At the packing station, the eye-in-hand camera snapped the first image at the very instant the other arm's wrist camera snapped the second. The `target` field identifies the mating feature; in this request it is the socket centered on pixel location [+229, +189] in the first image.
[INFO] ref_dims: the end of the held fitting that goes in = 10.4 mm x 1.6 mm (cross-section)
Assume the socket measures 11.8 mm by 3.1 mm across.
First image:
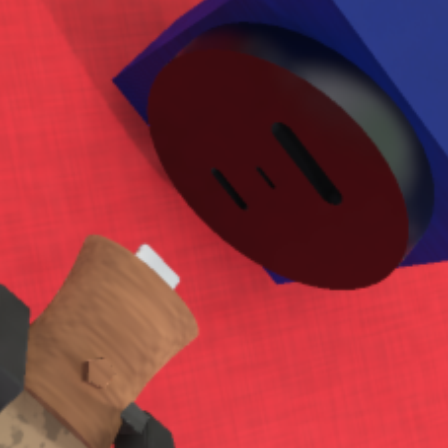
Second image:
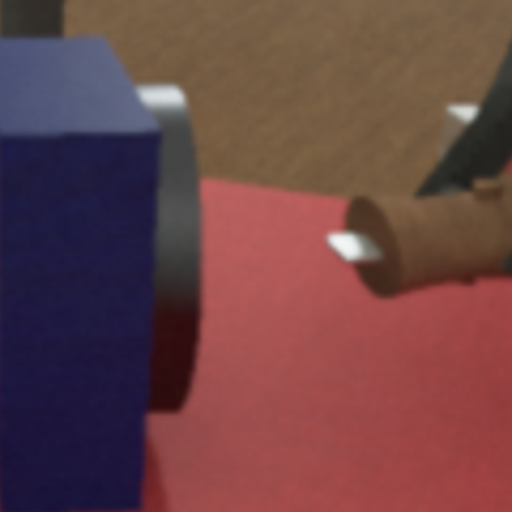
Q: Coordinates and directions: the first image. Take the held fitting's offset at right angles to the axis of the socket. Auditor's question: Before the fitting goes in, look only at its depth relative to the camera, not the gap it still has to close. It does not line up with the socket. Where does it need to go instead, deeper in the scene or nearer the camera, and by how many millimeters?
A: Deeper in the scene, 13.9 mm
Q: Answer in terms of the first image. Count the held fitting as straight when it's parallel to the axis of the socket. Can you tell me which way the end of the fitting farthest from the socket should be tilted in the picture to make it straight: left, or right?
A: Left
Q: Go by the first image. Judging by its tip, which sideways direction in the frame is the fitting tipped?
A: Left
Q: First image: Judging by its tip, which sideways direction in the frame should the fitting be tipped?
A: Right
